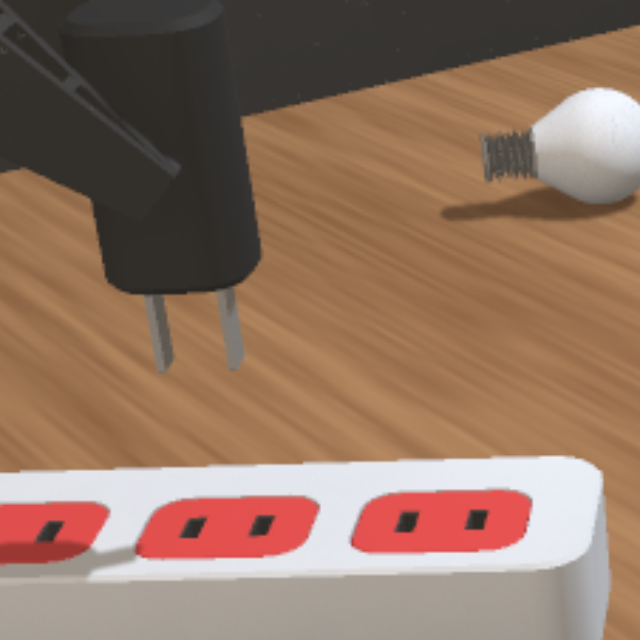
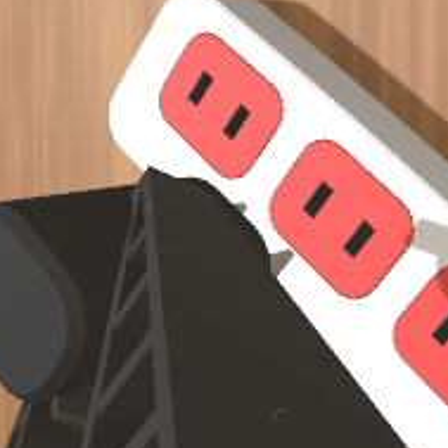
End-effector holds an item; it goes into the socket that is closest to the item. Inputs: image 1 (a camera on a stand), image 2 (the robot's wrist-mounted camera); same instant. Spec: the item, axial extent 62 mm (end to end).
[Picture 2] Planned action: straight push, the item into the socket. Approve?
Yes. It's lined up and straight, so push it straight in.

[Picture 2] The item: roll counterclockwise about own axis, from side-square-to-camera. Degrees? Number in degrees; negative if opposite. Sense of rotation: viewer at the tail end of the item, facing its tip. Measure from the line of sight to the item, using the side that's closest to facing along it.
34.1

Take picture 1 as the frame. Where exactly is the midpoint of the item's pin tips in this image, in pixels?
[201, 366]

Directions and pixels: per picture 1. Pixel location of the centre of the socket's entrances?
[227, 526]

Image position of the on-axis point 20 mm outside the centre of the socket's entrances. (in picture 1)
[210, 425]

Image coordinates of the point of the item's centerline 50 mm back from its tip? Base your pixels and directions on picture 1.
[153, 84]

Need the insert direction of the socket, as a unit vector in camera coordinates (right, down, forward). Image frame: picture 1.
[0.06, 0.87, 0.50]

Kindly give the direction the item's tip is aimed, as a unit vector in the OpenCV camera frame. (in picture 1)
[0.06, 0.86, 0.50]

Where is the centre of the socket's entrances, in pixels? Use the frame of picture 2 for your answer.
[338, 219]

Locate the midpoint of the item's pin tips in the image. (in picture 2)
[260, 239]

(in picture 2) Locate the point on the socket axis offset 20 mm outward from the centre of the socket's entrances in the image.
[292, 232]

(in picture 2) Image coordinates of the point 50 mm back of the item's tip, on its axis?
[68, 289]

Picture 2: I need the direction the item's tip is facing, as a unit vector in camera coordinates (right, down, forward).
[0.65, -0.05, 0.76]

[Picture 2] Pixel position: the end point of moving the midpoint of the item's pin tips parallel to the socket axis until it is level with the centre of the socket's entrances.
[337, 218]

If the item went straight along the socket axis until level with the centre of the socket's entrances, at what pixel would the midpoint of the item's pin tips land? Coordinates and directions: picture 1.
[228, 526]
